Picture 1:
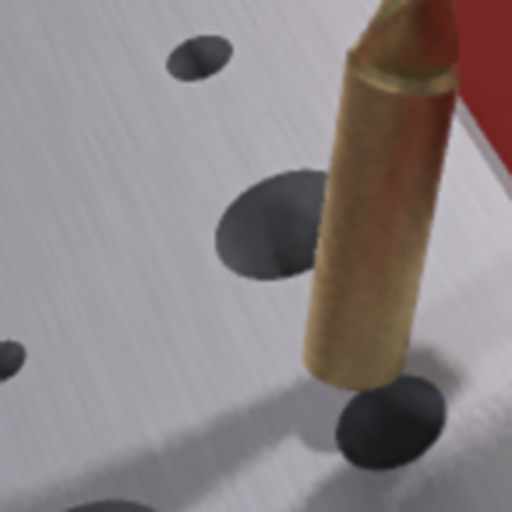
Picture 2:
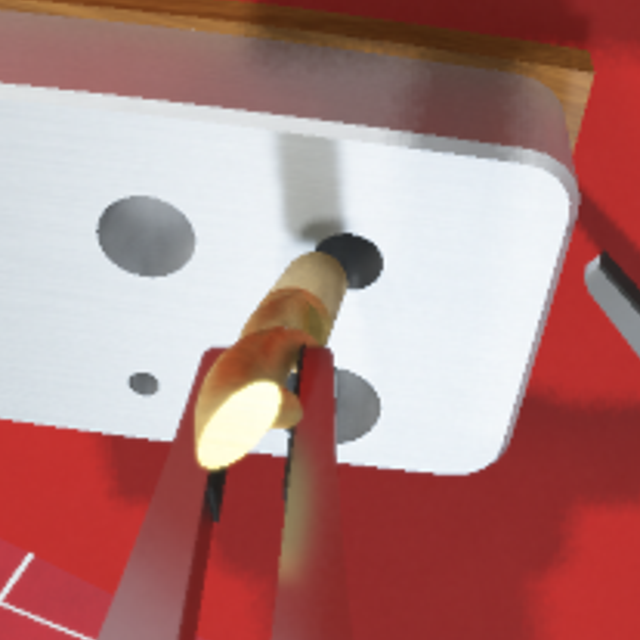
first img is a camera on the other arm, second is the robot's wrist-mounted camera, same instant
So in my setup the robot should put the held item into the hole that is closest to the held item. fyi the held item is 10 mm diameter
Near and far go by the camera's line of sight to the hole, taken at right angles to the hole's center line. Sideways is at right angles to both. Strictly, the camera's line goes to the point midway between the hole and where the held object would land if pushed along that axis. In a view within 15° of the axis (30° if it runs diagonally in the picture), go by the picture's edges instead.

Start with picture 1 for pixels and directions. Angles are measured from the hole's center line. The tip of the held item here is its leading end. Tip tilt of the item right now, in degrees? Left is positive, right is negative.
+30°
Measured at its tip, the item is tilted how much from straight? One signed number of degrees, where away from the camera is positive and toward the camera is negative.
-2°
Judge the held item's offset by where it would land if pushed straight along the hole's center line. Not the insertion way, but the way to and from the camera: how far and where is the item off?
5 mm too far from the camera
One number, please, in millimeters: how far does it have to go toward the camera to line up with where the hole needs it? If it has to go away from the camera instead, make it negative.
+5 mm
